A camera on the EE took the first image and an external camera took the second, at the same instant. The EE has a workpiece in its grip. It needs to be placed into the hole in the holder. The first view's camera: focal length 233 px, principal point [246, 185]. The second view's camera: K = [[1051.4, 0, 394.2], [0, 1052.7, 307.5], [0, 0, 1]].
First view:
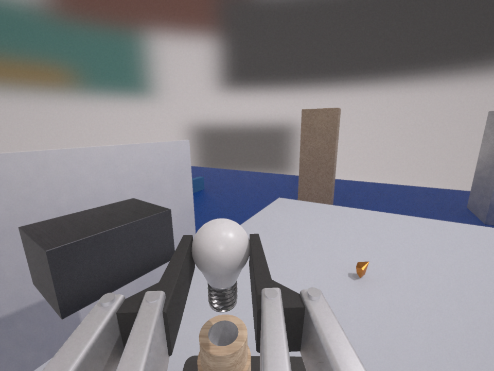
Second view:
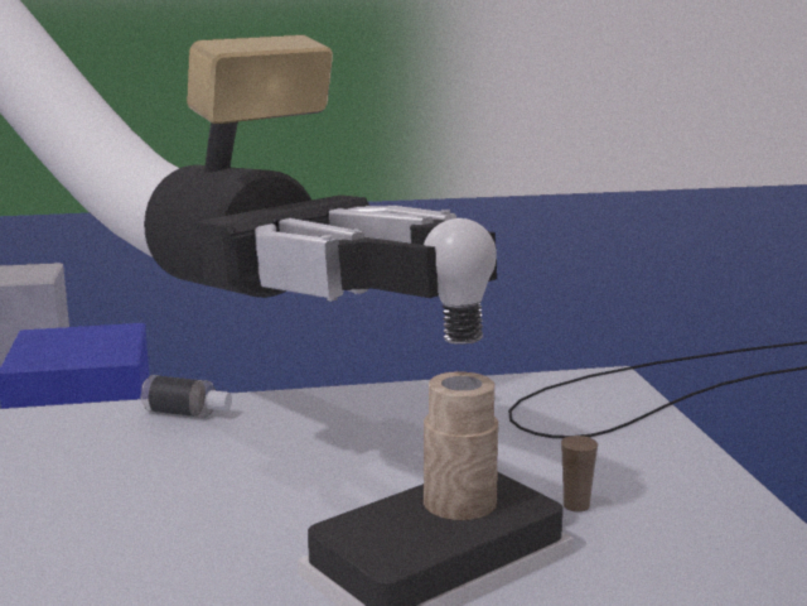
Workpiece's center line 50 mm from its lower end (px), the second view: [457, 223]
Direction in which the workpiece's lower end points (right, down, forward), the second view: [0.07, 0.97, 0.24]
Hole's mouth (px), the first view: [223, 332]
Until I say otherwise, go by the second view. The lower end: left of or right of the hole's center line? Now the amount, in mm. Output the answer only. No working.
Right, 0.6 mm
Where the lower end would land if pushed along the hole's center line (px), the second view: [463, 384]
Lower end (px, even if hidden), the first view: [223, 301]
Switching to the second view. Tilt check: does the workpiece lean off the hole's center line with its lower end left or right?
Right
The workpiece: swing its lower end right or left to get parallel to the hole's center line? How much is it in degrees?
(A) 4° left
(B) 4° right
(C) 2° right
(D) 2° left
A
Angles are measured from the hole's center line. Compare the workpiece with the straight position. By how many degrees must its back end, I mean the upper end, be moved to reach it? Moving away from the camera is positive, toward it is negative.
-3°
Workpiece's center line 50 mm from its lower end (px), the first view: [220, 224]
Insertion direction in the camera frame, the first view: [0.01, 0.97, 0.24]
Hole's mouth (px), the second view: [461, 383]
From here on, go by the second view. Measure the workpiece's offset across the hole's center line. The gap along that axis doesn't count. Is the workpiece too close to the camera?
Yes.
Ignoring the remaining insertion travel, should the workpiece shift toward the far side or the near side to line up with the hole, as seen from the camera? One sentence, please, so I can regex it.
It should shift toward the far side.
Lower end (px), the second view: [463, 338]
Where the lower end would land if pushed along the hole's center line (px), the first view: [224, 330]
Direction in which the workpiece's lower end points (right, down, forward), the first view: [-0.01, 0.95, 0.32]
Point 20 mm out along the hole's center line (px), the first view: [222, 304]
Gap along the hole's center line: 20.7 mm
